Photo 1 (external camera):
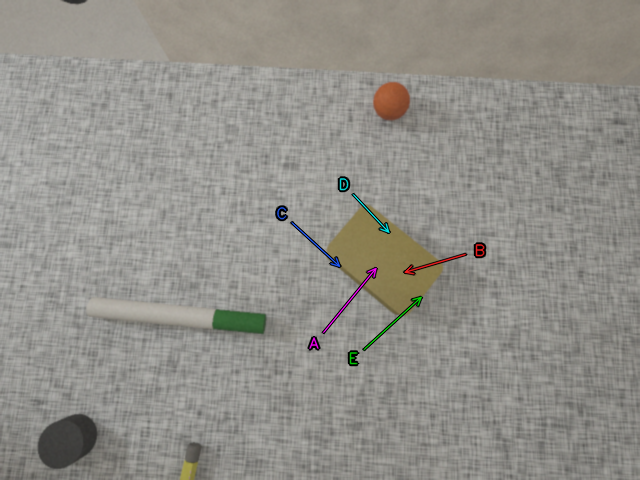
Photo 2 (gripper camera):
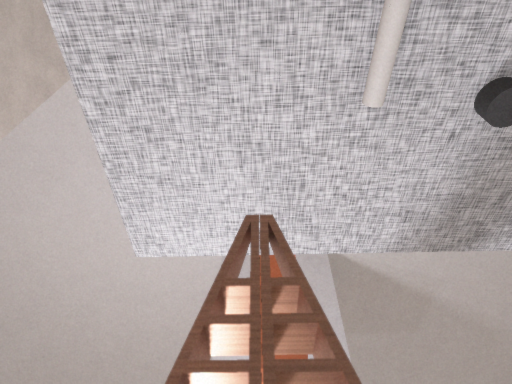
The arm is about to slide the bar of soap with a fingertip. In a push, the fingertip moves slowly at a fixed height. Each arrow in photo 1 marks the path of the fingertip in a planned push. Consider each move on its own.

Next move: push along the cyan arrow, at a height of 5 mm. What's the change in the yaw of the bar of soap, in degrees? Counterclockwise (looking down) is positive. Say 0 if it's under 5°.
-21

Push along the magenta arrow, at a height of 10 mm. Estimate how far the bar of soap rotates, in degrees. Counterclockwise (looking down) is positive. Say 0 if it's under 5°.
0
